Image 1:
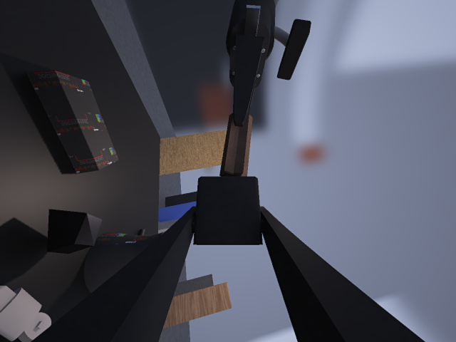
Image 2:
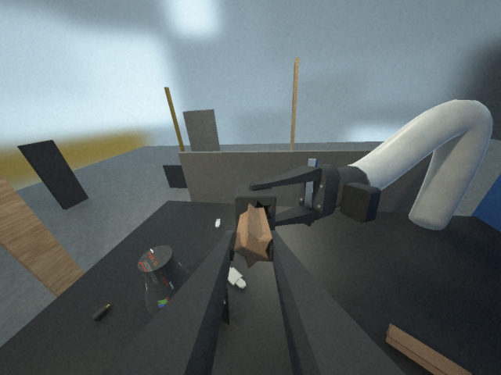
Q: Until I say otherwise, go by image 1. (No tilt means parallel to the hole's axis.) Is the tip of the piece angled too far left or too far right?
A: Too far left
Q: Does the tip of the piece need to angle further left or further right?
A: Further right
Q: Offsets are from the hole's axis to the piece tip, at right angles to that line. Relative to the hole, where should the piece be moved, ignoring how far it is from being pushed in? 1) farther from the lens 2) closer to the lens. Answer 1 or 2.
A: 2
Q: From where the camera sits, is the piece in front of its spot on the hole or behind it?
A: behind
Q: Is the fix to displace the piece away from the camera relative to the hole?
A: No
